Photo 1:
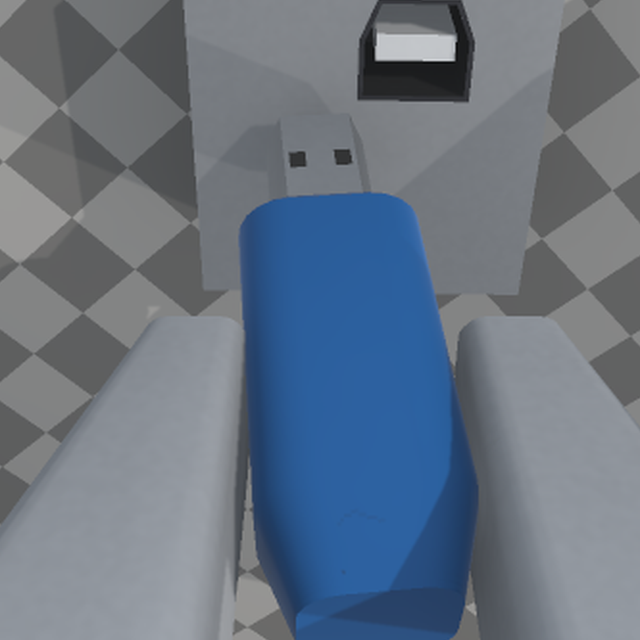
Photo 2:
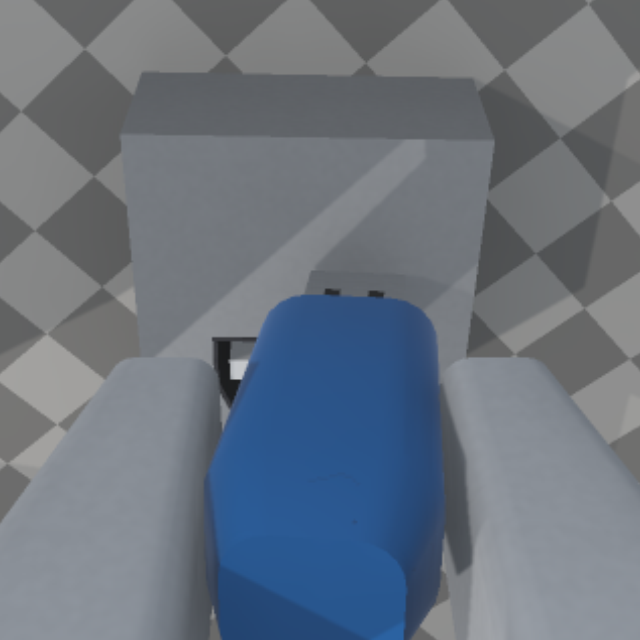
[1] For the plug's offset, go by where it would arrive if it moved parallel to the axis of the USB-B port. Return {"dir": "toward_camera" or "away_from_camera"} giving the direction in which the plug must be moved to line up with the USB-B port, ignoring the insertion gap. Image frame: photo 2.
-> {"dir": "away_from_camera"}
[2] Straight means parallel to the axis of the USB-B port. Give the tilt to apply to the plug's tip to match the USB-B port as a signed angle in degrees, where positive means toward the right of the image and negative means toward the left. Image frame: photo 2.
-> -6°
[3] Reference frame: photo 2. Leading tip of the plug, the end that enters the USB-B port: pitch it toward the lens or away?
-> Toward the lens
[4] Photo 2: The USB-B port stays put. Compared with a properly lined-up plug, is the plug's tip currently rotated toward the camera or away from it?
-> The tip is rotated 13° away from the camera.
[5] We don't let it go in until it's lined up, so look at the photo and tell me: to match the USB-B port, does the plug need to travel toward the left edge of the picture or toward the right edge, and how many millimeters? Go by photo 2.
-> Toward the left edge, 8.3 mm
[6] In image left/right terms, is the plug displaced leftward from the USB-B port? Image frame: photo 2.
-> No
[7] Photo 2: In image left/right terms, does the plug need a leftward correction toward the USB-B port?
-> Yes
